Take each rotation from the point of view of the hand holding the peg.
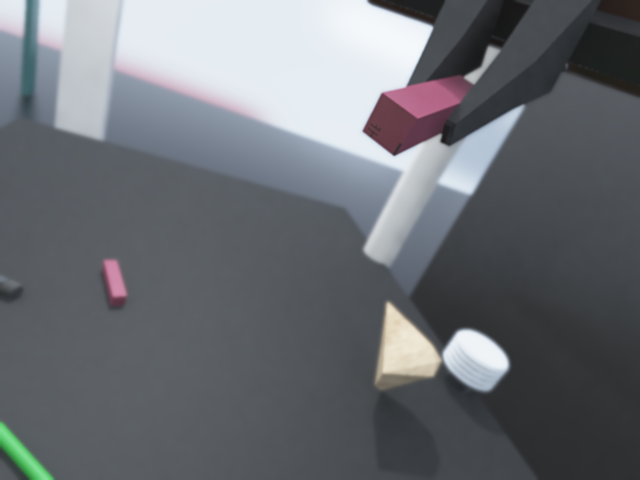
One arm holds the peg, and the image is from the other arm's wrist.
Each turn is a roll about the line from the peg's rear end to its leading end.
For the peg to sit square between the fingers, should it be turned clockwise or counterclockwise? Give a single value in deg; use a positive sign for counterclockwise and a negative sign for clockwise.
-11
